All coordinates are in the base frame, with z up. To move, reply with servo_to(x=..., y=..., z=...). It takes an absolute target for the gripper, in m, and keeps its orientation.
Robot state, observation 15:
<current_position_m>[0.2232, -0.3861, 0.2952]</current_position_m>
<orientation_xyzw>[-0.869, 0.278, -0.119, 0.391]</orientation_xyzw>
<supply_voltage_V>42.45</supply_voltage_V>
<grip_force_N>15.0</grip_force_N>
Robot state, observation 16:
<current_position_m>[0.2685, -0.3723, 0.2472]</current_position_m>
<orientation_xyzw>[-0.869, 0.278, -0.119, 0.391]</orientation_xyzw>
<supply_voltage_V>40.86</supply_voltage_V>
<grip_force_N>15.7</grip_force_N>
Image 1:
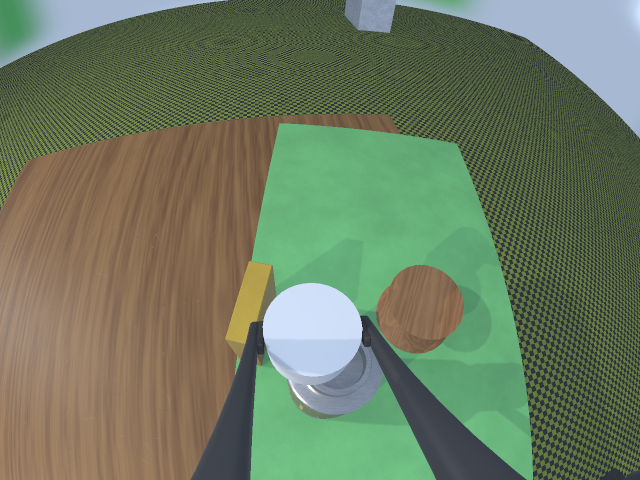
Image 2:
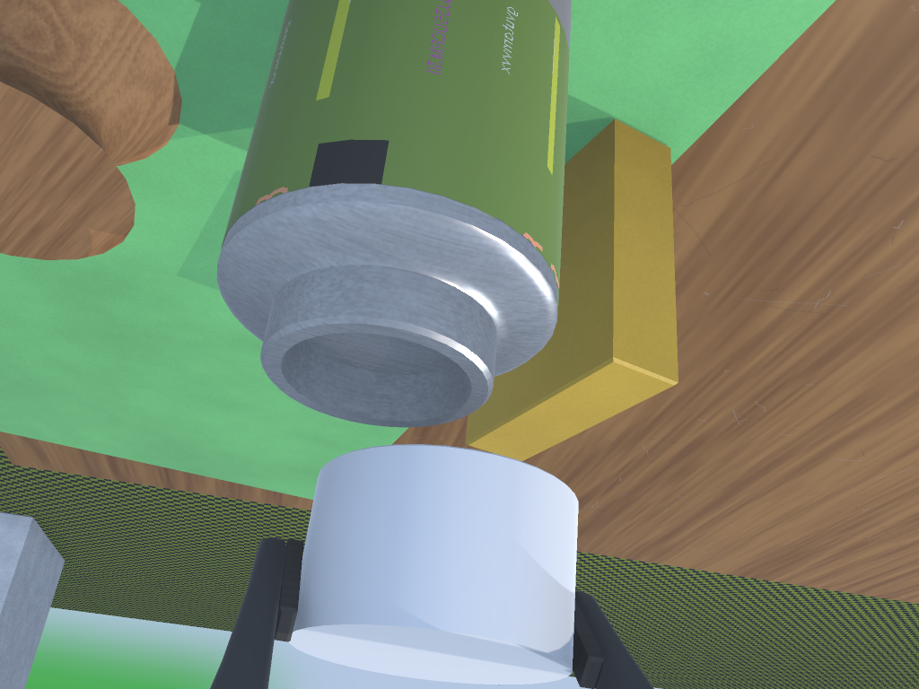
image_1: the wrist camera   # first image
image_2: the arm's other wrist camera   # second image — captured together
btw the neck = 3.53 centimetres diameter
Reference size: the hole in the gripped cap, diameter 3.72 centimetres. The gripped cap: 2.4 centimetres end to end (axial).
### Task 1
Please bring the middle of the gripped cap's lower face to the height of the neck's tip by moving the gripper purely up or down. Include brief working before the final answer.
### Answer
Now at [0.2685, -0.3723, 0.2472]
Move by [0.0000, 0.0000, -0.0133]
x: 0.2685 + 0.0000 = 0.2685
y: -0.3723 + 0.0000 = -0.3723
z: 0.2472 - 0.0133 = 0.2339
Answer: servo_to(x=0.2685, y=-0.3723, z=0.2339)
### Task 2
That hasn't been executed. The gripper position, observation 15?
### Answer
[0.2232, -0.3861, 0.2952]
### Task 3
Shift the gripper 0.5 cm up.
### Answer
servo_to(x=0.2685, y=-0.3723, z=0.2522)
